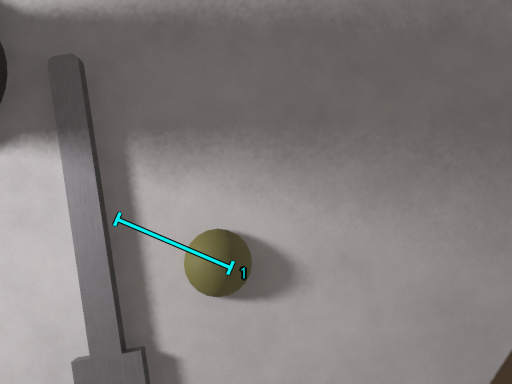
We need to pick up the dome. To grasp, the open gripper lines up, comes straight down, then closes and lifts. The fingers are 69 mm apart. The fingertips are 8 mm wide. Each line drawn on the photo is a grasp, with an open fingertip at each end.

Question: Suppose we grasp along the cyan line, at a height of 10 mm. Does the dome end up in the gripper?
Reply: No
